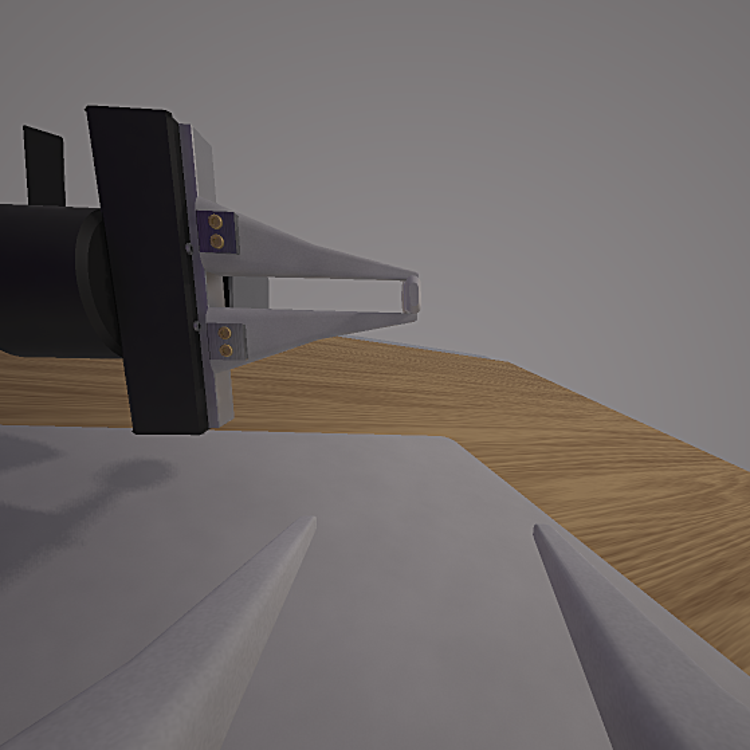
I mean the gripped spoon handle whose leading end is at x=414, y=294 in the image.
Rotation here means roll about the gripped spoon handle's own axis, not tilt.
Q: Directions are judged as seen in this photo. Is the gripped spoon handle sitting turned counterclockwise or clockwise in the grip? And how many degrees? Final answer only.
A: Counterclockwise, 4°
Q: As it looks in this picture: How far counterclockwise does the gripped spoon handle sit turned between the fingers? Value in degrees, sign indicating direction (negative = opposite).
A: 4
